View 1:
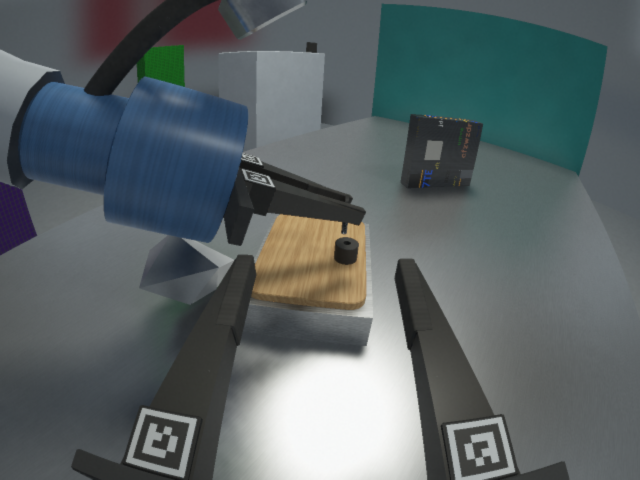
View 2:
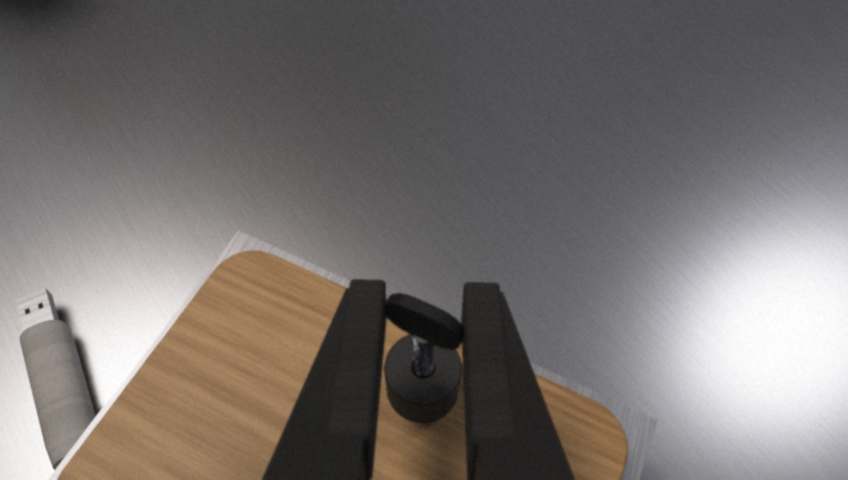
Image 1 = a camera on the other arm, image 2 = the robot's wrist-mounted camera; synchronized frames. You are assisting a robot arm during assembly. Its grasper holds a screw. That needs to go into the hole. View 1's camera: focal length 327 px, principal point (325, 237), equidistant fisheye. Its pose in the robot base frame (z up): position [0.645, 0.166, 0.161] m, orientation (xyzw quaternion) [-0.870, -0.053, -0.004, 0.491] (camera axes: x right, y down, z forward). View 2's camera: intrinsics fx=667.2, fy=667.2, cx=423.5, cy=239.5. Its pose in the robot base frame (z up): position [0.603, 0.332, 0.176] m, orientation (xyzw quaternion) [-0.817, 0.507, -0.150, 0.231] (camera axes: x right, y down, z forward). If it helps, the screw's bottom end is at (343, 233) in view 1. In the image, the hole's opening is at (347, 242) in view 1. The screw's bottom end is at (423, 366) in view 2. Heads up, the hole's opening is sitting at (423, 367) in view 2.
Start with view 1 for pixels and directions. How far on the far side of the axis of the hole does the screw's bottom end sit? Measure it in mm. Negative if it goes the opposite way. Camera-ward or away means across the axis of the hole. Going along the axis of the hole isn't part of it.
-1.4

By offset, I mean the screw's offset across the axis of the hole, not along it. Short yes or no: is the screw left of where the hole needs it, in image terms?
Yes

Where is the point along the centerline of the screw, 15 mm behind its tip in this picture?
(345, 213)

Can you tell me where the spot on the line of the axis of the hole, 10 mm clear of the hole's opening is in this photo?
(348, 230)

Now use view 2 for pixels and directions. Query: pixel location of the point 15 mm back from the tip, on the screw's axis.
(423, 335)

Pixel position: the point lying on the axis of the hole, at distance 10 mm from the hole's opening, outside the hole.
(423, 348)

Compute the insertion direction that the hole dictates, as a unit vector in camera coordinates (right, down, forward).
[-0.01, 0.53, 0.85]

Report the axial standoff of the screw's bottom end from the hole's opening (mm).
8.1

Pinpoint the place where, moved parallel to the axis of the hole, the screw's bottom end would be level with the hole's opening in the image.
(422, 381)

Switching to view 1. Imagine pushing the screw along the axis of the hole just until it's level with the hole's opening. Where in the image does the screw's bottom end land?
(342, 243)
